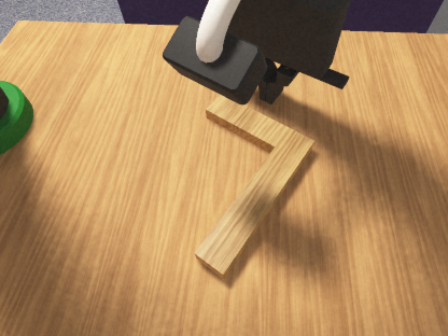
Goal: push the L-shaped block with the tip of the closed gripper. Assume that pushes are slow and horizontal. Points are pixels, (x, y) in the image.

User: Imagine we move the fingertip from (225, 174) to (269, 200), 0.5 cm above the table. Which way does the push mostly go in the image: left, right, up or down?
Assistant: right

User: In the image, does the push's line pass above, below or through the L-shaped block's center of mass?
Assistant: Below it

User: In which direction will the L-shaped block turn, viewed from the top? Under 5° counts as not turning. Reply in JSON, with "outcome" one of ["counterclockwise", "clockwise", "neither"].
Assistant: {"outcome": "counterclockwise"}
